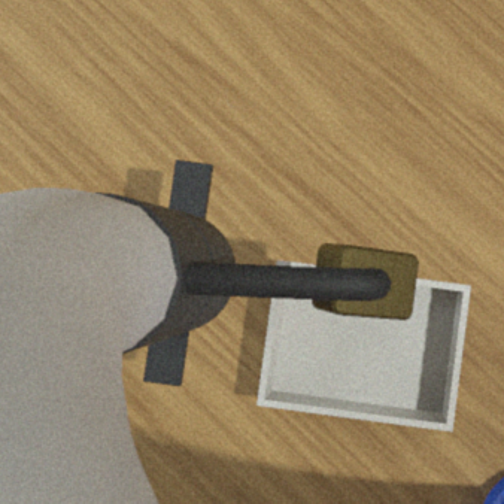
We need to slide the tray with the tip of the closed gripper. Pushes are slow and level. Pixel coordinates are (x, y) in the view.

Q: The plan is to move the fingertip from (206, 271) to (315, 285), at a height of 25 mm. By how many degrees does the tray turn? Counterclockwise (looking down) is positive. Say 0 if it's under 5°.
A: -10
